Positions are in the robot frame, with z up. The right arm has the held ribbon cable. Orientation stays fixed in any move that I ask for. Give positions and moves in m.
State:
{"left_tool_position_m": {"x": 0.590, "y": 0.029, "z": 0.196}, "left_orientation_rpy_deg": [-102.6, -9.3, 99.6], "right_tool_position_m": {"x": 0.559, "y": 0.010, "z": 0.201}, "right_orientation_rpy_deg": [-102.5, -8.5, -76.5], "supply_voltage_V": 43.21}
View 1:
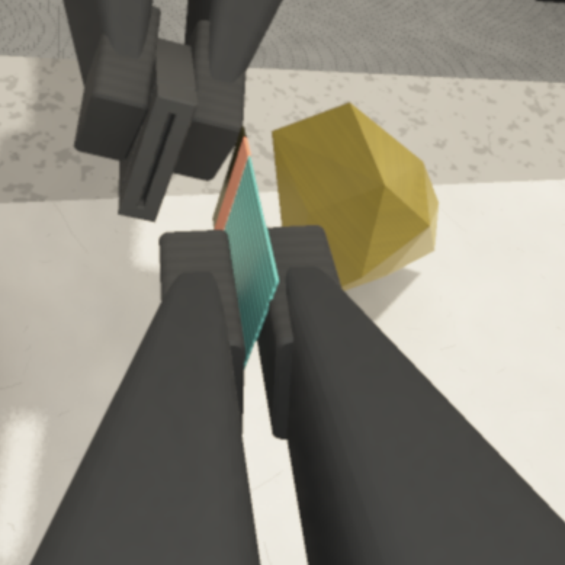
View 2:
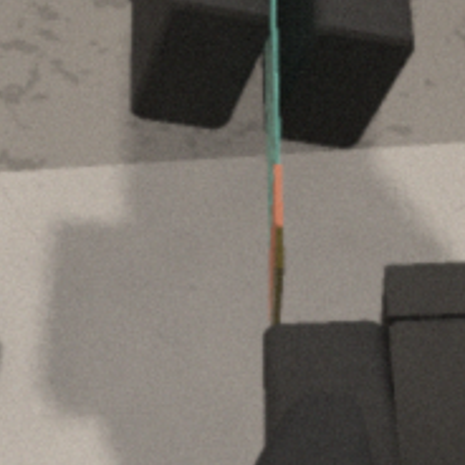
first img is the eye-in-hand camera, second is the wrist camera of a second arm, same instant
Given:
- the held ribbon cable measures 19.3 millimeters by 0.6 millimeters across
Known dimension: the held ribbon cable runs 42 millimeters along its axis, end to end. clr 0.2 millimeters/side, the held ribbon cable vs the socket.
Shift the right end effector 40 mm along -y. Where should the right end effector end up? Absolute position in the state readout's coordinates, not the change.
{"x": 0.559, "y": -0.030, "z": 0.201}
